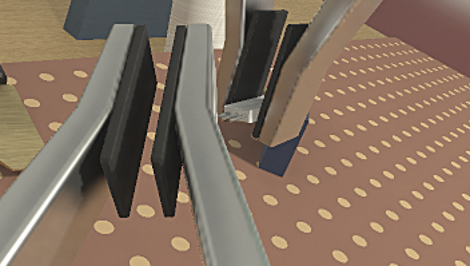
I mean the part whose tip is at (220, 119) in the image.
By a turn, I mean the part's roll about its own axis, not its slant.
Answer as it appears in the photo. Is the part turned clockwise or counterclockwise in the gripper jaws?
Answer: Counterclockwise
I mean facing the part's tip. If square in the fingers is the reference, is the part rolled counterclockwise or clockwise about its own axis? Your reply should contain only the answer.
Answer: Counterclockwise
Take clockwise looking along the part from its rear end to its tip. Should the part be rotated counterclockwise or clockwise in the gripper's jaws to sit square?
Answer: Counterclockwise
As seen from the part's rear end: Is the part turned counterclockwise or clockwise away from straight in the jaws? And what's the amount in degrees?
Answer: Clockwise, 16°
